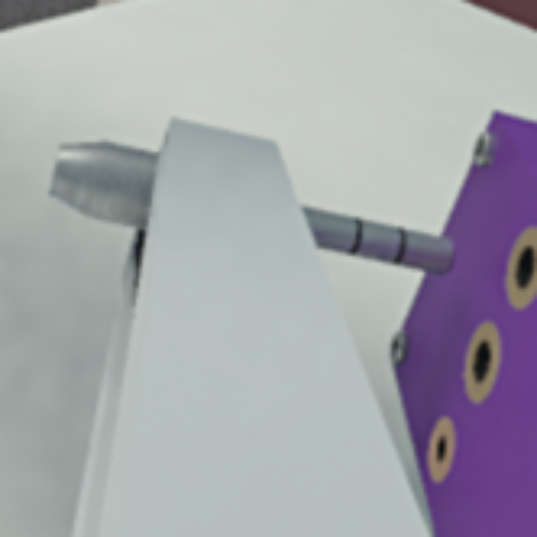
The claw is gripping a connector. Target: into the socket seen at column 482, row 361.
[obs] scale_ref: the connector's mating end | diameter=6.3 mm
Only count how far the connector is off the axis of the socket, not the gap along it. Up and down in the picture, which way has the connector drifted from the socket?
Up

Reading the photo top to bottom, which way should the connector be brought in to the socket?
Toward the bottom

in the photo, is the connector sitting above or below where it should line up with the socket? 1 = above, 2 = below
1

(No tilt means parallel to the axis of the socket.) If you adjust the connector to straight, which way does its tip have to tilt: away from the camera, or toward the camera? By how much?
Toward the camera, 3 degrees

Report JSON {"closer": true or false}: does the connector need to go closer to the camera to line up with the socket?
{"closer": true}

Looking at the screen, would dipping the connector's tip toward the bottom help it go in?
Yes

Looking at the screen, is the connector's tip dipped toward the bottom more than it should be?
No
